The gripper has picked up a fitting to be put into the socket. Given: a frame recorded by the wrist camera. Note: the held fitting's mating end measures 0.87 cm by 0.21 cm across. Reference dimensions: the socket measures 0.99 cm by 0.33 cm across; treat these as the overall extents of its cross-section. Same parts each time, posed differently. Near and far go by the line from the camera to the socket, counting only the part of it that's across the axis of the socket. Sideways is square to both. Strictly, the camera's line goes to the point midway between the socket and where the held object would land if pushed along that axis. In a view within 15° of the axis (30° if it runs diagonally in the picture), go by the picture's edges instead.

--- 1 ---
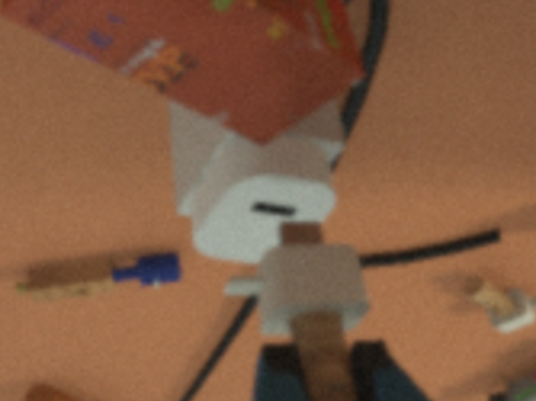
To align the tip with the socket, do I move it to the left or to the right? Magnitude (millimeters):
Left, 4.6 mm
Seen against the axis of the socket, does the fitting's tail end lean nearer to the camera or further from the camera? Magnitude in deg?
Further, 1°
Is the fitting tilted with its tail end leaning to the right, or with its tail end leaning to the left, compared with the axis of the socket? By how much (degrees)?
Right, 2°
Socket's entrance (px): [274, 209]
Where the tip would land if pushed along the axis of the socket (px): [292, 187]
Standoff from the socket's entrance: 8.9 mm

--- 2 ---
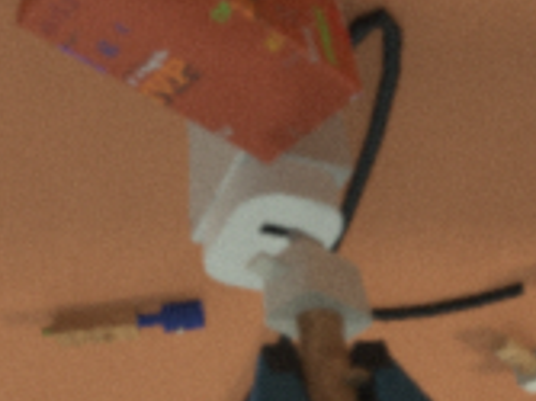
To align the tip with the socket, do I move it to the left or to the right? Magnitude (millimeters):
Left, 4.9 mm
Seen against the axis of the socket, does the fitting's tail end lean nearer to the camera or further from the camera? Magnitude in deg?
Nearer, 2°
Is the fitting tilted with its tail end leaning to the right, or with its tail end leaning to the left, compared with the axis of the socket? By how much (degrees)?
Right, 2°
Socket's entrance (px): [282, 231]
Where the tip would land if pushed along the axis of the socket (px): [302, 206]
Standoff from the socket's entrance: 8.0 mm

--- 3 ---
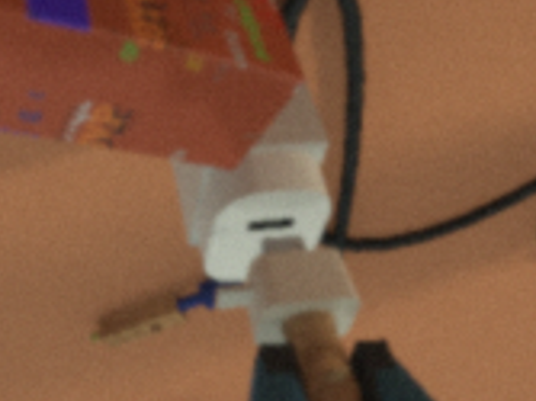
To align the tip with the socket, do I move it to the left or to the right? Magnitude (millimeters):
Left, 1.1 mm
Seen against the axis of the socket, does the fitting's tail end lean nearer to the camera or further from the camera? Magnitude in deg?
Nearer, 7°
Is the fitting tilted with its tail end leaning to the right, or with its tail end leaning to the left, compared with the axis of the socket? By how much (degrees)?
Right, 2°
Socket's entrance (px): [271, 224]
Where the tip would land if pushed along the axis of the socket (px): [273, 214]
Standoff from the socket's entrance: 6.3 mm

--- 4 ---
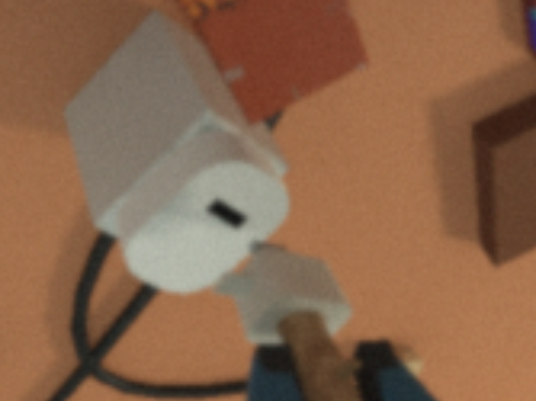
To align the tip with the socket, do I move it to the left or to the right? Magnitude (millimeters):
Left, 4.6 mm
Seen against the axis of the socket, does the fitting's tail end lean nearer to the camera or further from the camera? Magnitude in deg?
Further, 2°
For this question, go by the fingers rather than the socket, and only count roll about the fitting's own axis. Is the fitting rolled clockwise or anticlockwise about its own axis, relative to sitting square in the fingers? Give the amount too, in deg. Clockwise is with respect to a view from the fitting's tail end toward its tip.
Clockwise, 23°
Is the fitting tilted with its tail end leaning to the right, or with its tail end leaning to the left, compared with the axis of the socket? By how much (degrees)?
Left, 1°
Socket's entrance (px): [227, 214]
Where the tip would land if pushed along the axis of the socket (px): [259, 230]
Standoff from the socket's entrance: 4.8 mm

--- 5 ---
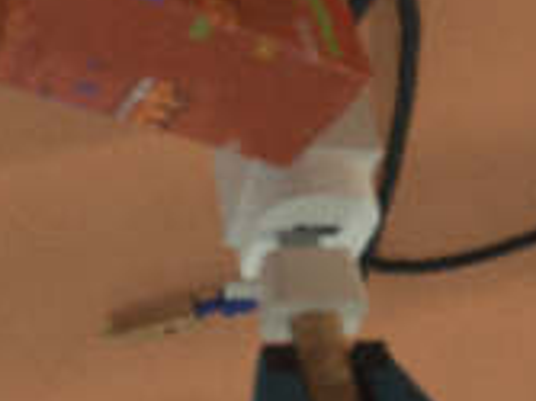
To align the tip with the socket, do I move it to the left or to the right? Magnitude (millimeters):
Right, 4.0 mm
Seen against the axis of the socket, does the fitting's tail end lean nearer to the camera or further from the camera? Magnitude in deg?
Nearer, 3°
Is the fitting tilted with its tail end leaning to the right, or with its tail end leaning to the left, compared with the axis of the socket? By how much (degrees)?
Right, 1°
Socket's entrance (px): [316, 230]
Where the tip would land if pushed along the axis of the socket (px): [296, 232]
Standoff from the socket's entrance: 0.2 mm

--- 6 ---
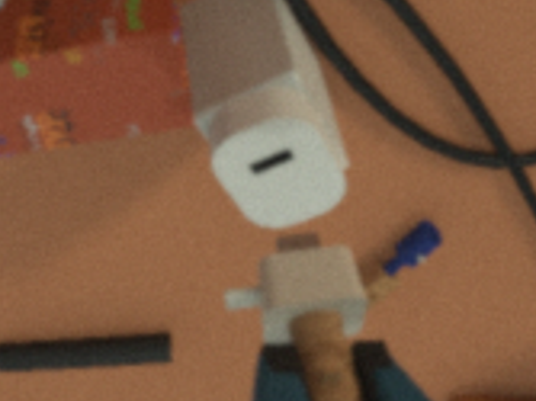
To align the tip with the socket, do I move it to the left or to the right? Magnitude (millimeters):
Left, 2.1 mm
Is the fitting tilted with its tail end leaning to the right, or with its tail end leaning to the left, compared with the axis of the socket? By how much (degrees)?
Right, 1°
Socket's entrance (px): [271, 161]
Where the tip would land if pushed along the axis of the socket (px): [279, 157]
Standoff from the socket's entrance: 23.2 mm

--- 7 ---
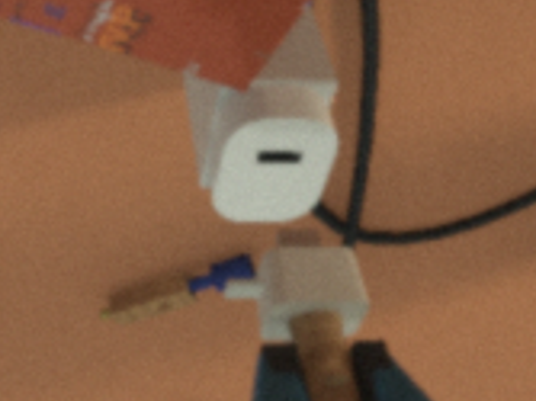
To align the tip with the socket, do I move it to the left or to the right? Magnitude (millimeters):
0.0 mm
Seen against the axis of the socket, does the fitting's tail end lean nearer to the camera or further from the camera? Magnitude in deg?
0°
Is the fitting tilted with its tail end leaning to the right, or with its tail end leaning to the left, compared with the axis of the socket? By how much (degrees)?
0°
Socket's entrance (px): [279, 157]
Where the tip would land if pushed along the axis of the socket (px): [279, 157]
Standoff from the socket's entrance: 20.7 mm
